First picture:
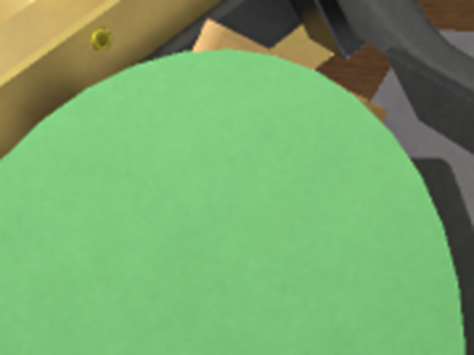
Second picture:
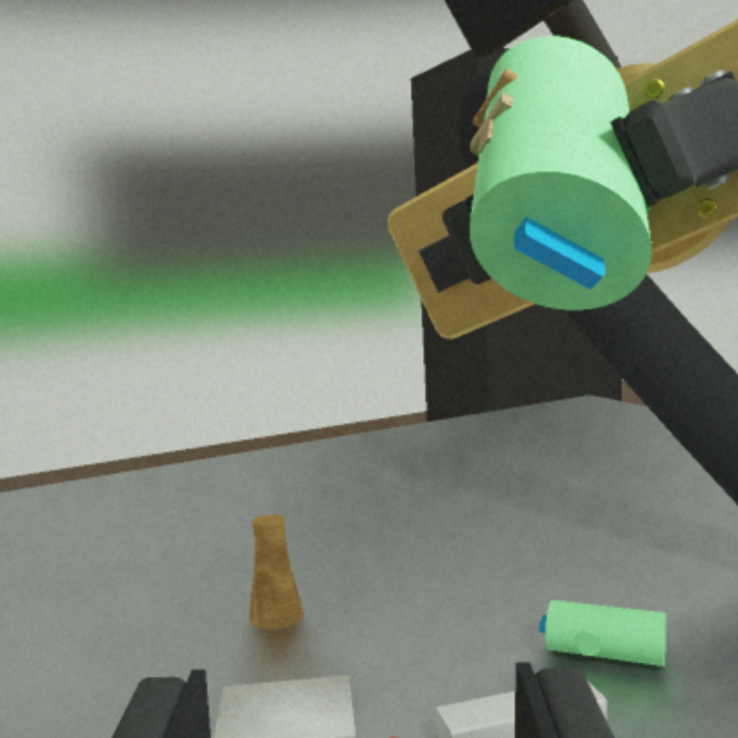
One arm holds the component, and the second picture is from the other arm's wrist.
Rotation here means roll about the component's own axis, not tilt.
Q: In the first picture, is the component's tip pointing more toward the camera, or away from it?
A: Away
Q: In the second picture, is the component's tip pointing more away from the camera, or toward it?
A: Toward
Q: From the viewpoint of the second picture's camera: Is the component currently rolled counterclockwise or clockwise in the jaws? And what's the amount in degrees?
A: Counterclockwise, 28°
